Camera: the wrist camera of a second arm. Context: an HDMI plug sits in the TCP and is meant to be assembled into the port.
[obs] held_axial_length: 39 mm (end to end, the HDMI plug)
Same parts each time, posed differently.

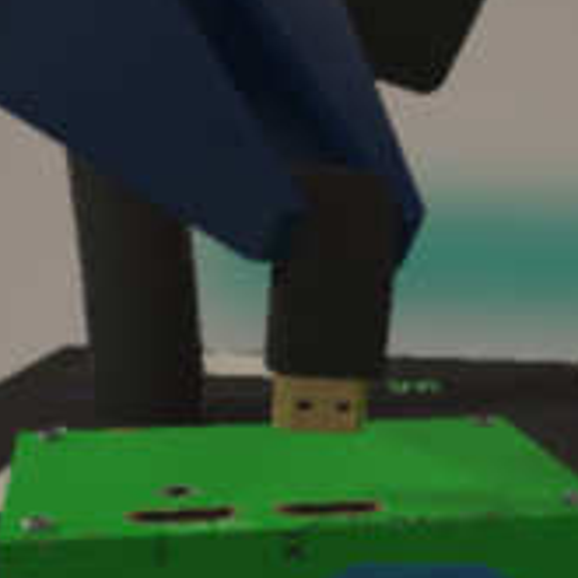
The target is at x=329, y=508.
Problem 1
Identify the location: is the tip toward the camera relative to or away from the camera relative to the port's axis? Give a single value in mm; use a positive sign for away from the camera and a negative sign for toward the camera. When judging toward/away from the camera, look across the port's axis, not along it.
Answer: 10.2
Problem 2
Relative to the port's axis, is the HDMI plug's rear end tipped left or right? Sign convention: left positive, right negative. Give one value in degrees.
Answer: -4.4
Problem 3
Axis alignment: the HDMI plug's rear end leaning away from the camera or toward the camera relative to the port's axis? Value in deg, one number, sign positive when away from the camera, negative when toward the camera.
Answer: 0.4
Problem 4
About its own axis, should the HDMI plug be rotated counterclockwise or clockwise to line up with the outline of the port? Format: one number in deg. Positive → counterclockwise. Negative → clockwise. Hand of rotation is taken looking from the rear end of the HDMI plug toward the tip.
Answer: 1.1
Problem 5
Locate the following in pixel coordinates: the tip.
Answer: x=319, y=429
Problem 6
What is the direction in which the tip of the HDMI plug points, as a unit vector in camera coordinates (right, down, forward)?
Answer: [-0.10, 0.96, 0.26]
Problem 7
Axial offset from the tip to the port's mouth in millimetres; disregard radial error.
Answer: 9.5 mm

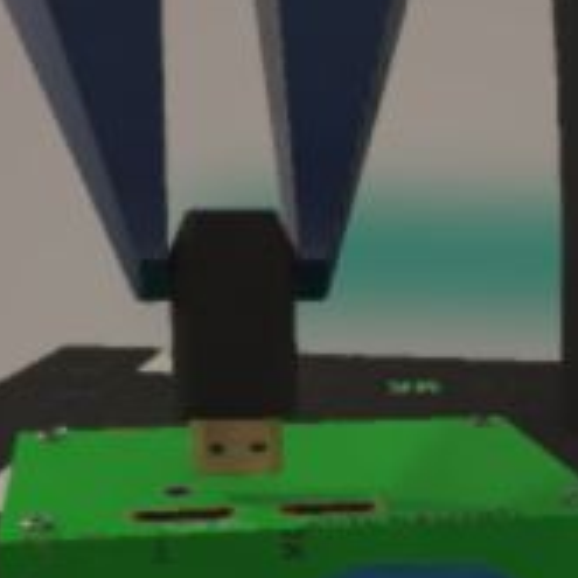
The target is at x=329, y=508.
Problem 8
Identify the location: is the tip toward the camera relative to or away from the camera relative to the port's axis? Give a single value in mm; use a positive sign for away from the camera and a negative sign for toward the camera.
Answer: 6.9
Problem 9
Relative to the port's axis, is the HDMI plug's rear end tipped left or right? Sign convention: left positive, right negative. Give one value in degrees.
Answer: 0.8
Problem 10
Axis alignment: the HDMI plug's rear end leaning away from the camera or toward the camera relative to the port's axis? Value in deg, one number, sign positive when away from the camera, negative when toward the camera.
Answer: 3.6
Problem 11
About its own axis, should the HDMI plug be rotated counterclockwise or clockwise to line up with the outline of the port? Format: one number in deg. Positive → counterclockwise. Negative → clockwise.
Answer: 3.1
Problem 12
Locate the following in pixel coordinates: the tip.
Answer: x=237, y=473
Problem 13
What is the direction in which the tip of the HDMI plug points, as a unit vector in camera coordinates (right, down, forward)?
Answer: [0.00, 0.98, 0.21]
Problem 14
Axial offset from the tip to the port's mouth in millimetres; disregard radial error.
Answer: 3.6 mm

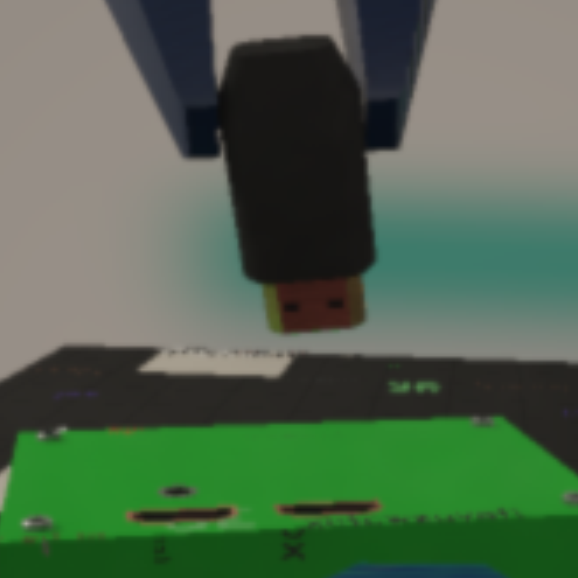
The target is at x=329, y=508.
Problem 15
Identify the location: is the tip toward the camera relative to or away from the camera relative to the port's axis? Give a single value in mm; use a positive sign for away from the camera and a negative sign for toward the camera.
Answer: -0.8
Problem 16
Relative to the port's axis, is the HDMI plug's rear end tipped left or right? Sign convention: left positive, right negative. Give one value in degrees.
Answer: 6.9
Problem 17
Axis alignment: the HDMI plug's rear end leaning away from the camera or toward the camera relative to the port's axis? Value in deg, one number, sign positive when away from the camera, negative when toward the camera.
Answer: -17.2
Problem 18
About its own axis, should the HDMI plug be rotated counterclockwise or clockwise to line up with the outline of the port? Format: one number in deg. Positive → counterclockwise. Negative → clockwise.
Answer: 12.1
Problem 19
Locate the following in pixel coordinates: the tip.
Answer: x=317, y=325
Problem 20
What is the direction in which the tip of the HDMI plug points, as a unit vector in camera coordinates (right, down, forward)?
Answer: [0.09, 0.83, 0.55]
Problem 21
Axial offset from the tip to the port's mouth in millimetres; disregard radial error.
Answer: 27.6 mm

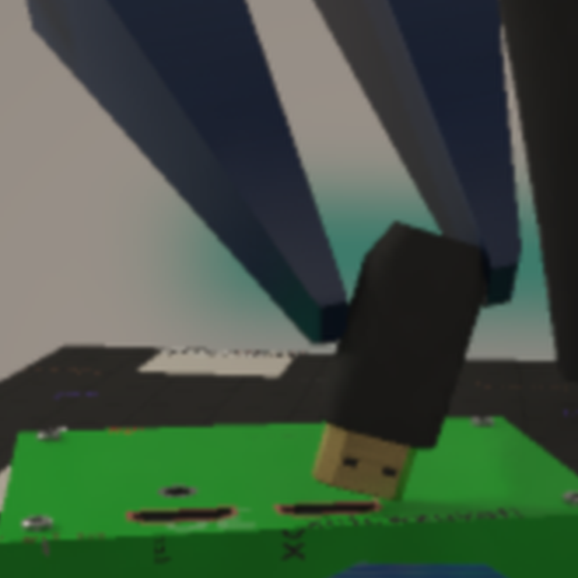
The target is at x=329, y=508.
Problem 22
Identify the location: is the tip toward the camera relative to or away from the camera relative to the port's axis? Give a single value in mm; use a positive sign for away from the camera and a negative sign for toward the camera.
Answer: 1.5
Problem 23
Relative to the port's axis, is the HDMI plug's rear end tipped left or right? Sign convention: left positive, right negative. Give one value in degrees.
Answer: -16.3
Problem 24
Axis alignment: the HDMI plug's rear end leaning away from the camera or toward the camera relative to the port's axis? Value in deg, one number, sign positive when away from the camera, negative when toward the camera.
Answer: 4.4
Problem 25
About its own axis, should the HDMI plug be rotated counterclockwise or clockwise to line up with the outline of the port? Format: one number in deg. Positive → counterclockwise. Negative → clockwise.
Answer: -2.7
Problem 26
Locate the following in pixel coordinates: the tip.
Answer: x=357, y=490
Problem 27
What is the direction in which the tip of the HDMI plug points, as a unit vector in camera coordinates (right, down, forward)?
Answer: [-0.30, 0.94, 0.18]
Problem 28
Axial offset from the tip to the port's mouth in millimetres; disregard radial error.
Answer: 2.5 mm

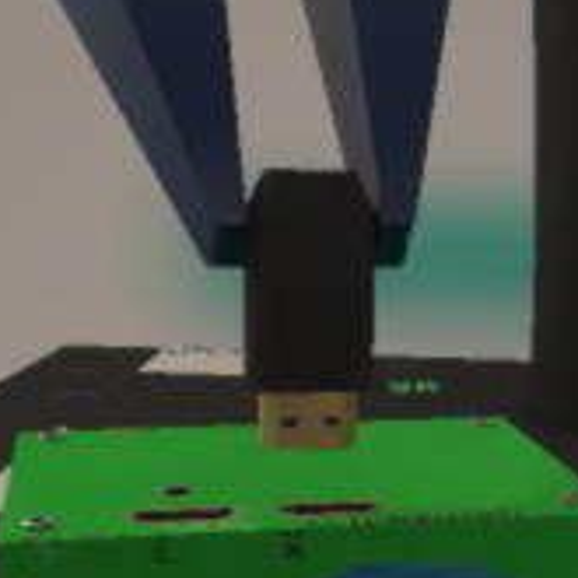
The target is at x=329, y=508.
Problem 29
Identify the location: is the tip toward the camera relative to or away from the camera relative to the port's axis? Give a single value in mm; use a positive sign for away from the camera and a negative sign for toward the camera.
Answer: -0.5
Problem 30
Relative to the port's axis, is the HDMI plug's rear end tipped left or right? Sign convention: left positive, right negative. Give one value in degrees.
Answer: 0.0
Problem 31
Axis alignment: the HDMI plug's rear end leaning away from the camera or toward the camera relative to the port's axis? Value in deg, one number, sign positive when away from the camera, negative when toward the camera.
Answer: 0.0
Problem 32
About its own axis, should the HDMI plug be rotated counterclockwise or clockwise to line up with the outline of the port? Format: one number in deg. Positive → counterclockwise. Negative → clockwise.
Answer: 2.2
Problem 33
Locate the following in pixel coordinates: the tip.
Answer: x=308, y=446
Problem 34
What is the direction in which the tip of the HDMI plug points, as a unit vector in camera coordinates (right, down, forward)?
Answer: [-0.02, 0.96, 0.27]
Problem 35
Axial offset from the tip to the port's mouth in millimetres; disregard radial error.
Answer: 9.7 mm

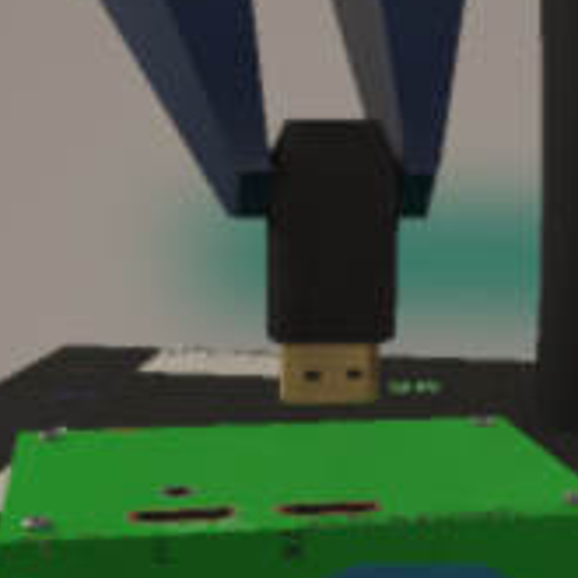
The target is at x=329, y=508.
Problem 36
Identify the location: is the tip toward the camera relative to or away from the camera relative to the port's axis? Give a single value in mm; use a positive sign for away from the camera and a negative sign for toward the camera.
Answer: 0.0
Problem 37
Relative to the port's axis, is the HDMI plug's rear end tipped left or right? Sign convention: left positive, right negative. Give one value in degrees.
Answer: 0.0
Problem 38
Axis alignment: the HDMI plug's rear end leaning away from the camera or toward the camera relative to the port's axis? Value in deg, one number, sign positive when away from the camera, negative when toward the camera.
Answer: 0.0
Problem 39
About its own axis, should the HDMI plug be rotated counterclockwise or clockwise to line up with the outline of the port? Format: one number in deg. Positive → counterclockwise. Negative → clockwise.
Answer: 0.0
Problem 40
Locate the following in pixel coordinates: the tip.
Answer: x=330, y=400
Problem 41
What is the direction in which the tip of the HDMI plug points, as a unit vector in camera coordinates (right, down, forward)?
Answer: [-0.02, 0.96, 0.27]
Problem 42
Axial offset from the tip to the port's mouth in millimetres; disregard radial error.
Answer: 16.6 mm

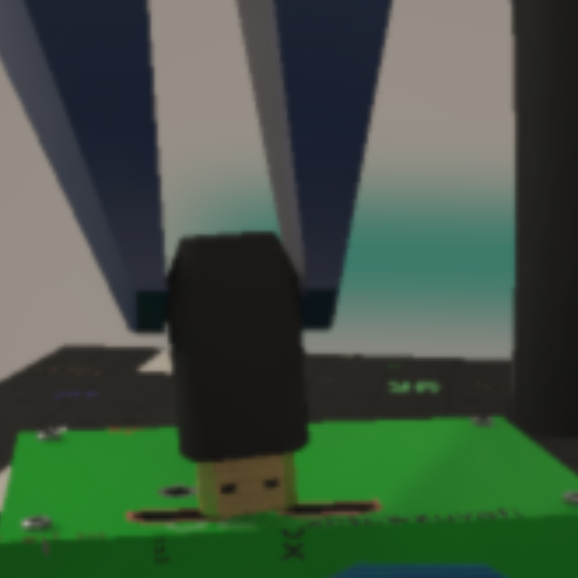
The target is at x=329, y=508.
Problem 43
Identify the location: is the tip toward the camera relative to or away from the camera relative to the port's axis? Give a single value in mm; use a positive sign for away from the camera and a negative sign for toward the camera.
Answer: -4.1
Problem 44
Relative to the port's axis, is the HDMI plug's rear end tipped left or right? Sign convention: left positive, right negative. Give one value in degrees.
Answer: 3.8
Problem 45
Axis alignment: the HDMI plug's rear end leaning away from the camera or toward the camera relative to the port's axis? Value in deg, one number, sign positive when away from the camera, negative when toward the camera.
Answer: -0.3
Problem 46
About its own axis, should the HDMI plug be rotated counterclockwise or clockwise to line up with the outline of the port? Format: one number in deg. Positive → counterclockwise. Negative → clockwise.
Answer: -3.0
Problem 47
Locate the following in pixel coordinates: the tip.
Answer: x=249, y=510
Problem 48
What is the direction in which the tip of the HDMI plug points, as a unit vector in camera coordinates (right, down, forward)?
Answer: [0.05, 0.96, 0.28]
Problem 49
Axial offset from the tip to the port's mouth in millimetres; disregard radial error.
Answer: 1.1 mm
